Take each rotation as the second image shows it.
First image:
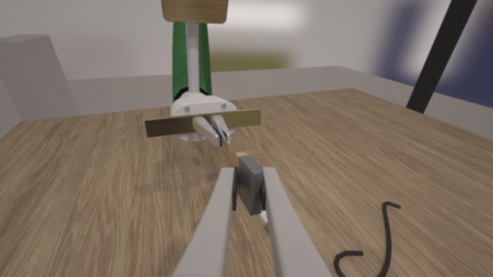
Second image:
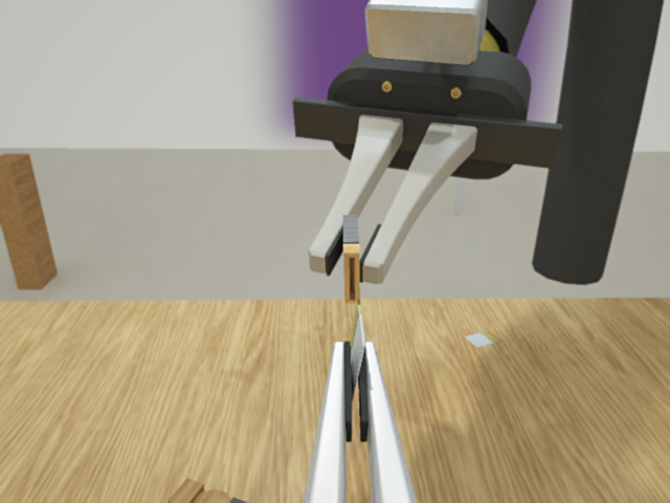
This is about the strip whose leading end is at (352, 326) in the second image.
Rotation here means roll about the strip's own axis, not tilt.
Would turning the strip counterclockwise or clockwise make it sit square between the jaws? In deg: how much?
10° counterclockwise
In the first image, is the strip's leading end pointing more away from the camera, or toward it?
Toward
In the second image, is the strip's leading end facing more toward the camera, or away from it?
Away
